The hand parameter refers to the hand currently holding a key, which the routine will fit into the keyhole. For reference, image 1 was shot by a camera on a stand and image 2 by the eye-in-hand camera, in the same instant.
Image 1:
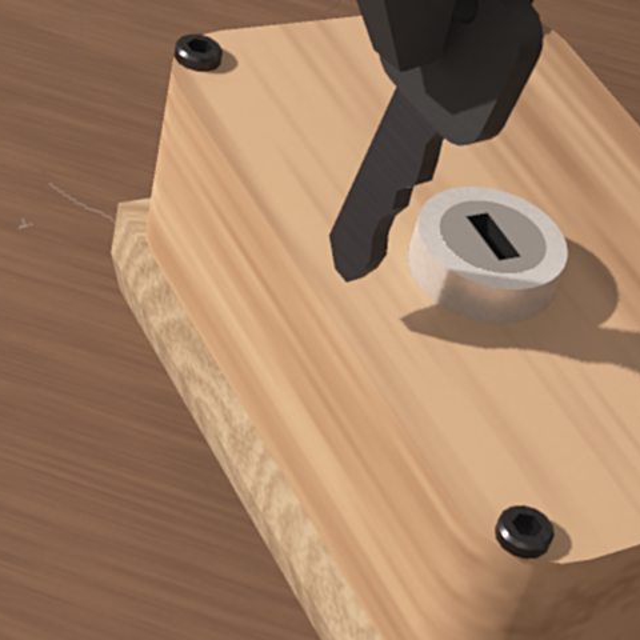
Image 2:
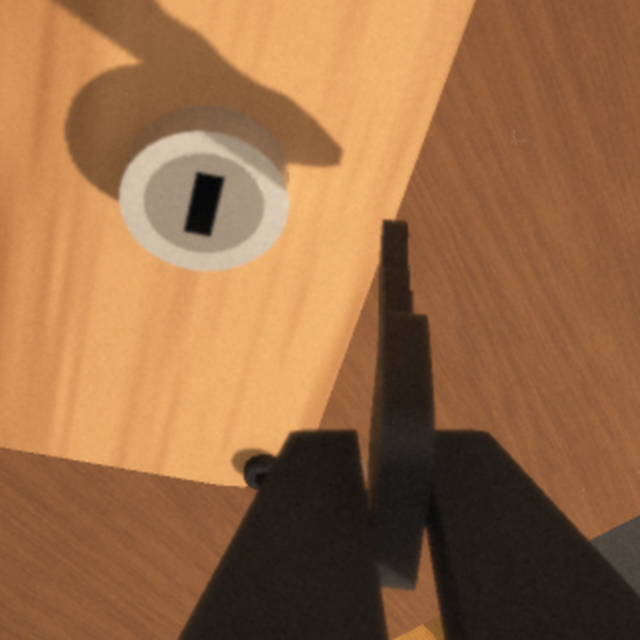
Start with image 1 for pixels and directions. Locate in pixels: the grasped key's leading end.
[349, 273]
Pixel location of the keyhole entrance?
[493, 236]
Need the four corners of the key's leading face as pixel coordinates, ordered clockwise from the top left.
[334, 268], [351, 263], [363, 277], [346, 282]
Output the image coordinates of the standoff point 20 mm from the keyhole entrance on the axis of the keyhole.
[534, 112]
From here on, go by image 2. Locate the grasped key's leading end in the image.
[393, 228]
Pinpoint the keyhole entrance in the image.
[203, 204]
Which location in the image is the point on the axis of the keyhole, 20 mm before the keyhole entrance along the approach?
[188, 318]
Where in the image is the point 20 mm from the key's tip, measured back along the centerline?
[395, 330]
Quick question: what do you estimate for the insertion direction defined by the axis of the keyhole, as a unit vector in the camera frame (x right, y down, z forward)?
[0.05, -0.53, 0.84]
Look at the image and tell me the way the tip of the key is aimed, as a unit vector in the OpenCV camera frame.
[0.14, -0.44, 0.89]
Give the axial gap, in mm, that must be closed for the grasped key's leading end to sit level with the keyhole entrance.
0 mm
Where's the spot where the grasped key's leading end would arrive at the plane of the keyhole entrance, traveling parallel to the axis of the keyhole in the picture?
[393, 226]
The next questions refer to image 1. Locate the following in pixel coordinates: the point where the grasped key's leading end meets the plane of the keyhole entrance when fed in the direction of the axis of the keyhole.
[348, 275]
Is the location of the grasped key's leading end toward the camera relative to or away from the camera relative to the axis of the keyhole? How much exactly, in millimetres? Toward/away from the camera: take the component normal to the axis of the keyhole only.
16 mm toward
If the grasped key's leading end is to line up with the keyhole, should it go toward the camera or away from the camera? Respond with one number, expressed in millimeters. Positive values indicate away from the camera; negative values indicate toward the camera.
+16
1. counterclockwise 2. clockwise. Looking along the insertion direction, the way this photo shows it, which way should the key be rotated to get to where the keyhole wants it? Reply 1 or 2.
2
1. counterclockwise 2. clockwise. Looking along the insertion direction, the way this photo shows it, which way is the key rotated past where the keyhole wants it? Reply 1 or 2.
1
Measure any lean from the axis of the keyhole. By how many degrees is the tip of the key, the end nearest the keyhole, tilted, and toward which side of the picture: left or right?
8° to the left
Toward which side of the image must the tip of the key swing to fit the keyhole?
Right
